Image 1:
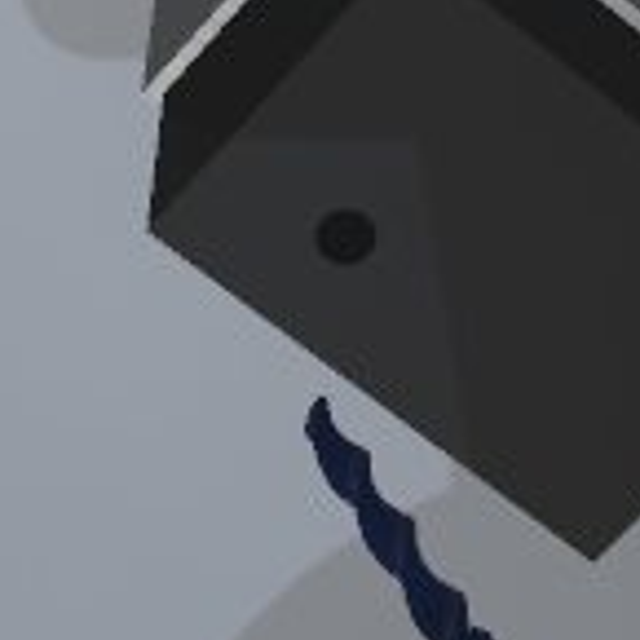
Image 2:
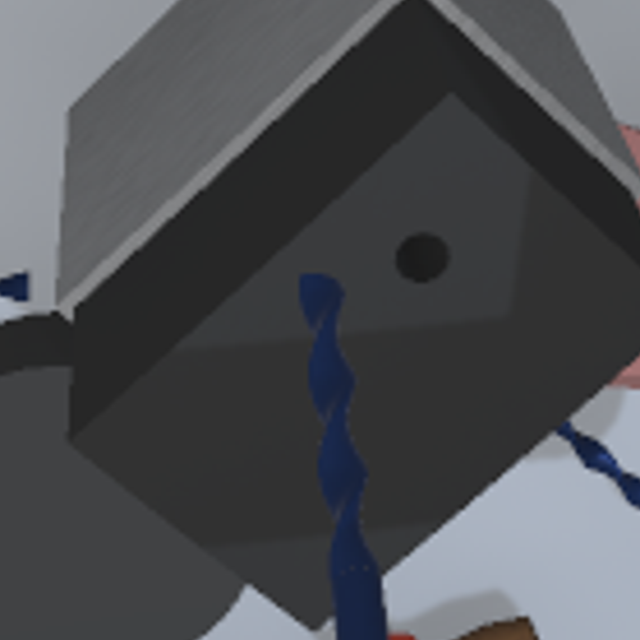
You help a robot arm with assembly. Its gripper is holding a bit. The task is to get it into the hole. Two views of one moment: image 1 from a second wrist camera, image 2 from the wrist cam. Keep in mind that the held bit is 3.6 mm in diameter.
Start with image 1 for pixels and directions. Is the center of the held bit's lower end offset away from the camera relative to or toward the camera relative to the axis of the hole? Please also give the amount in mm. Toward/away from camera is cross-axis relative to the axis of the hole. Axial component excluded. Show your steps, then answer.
Image 1: leading end at (317, 418), hole at (346, 237)
Image 2: leading end at (320, 281), hole at (422, 257)
Let g be the gap along the axis, d the offset away from image 1's camera, and s the offset to the right in image 1
s ≈ -2.6 mm
In image 1 it looks 12.8 mm out along the axis: 0.47 g + 0.88 d + 0.01 s = 12.8
In image 2 it looks -0.2 mm out along the axis: 0.47 g - 0.27 d + 0.84 s = -0.2
Solving: g = 9.6 mm, d = 9.4 mm
=> away, 9.4 mm

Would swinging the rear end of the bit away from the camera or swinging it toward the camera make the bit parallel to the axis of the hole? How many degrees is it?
away, 2°

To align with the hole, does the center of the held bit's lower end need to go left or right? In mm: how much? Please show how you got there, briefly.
Leading end at (317, 418), hole at (346, 237)
Gap along the axis ≈ 9.5 mm
Pushed straight in, it lands at (315, 350)
Its miss has a component of 33.9 px left
Scale that way ≈ 13.03 px/mm
Offset = 33.9 / 13.03 = 2.6 mm
=> right, 2.6 mm

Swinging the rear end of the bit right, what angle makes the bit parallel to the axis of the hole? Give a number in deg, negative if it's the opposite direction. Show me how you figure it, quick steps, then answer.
Leading end at (317, 418)
20 mm back along its center line: (413, 567)
If it were straight, that would be at (320, 588)
The difference has a component of 93.5 px right
At about 15.29 px/mm, that's 93.5 / 15.29 = 6.1 mm
Its rear end leans asin(6.1 / 20) = 18° that way, so its leading end points left
=> -18
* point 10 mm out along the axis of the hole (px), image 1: (349, 304)
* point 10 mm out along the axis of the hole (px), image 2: (437, 314)
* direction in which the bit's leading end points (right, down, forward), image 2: [-0.05, -0.54, 0.84]
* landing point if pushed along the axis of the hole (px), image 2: (312, 228)

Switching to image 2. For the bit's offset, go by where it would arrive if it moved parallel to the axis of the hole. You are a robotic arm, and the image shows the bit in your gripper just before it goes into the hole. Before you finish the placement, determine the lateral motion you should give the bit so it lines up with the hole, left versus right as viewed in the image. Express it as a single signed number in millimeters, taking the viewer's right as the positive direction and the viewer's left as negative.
+8.5 mm

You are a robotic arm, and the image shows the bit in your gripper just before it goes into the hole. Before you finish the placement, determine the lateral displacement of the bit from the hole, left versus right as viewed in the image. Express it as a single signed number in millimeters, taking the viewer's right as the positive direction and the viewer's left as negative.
-8.5 mm
